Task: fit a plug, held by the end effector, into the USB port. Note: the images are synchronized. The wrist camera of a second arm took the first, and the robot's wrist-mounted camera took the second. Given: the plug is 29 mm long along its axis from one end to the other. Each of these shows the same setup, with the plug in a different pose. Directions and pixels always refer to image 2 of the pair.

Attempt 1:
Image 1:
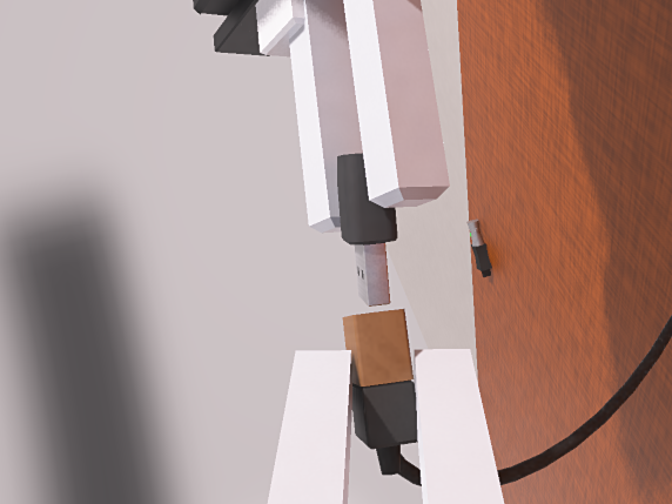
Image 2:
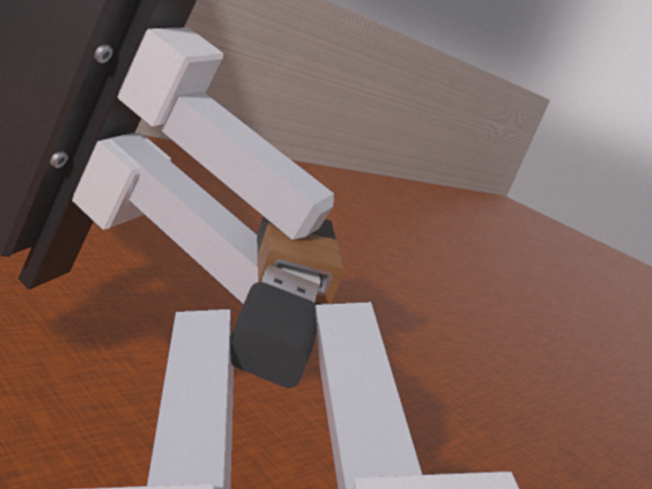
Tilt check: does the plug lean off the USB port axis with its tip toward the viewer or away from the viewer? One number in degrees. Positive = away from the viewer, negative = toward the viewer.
5
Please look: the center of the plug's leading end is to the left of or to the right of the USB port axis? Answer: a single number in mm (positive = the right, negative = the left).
-2.4
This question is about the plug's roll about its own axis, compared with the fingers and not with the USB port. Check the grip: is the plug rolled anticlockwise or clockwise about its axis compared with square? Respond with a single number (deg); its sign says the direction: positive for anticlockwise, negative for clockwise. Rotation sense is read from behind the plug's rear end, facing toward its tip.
-21
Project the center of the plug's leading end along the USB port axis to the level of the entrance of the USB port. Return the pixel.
[289, 276]
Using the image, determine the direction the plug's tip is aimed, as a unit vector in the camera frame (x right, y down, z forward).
[0.23, -0.26, 0.94]

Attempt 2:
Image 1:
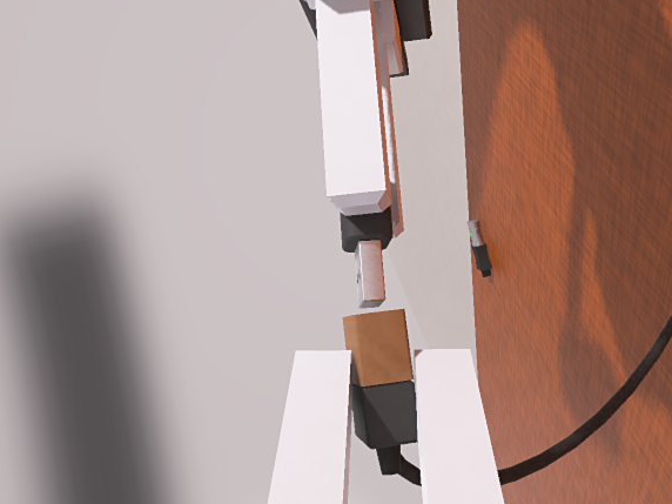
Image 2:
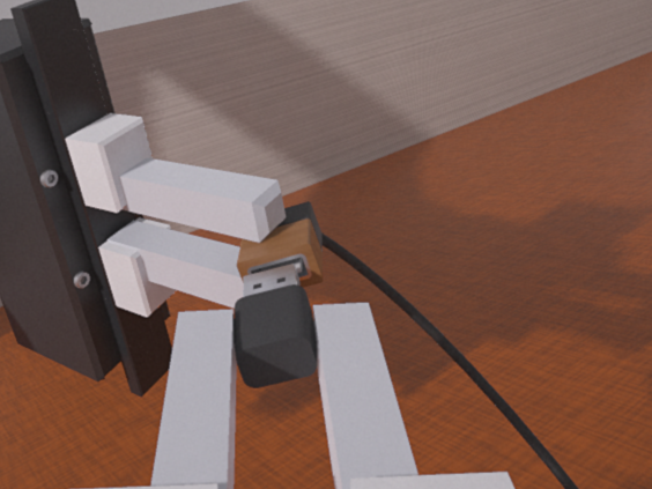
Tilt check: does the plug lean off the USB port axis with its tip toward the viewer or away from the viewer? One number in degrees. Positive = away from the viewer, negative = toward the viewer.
-1
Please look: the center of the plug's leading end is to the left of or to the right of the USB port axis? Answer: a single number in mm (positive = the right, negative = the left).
-1.7
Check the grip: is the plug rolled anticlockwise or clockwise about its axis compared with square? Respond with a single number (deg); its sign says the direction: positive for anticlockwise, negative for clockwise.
13
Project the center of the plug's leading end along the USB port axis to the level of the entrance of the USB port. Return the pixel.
[271, 274]
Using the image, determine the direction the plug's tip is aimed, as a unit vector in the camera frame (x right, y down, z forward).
[0.02, -0.31, 0.95]
